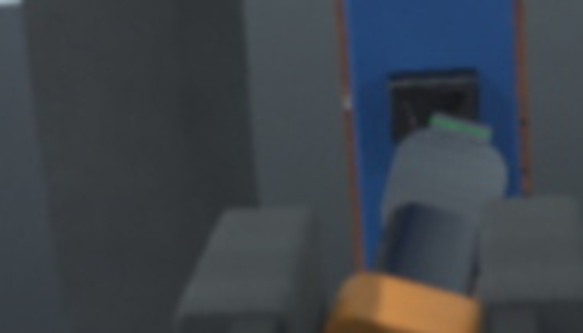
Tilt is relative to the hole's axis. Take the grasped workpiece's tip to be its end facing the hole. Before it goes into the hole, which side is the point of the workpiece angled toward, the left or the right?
It's angled toward the right.
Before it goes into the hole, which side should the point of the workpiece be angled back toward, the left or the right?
It should be angled back toward the left.
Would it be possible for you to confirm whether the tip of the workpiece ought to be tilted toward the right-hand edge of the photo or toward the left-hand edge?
It ought to be tilted toward the left-hand edge.
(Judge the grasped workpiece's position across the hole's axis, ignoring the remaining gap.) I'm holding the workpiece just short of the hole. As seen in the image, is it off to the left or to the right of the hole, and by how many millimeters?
To the right, 3 mm
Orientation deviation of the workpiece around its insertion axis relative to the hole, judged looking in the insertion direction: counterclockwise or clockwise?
clockwise
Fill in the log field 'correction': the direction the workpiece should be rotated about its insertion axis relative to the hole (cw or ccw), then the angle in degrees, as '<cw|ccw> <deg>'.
ccw 17.1
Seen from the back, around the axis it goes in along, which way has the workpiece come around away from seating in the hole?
Clockwise
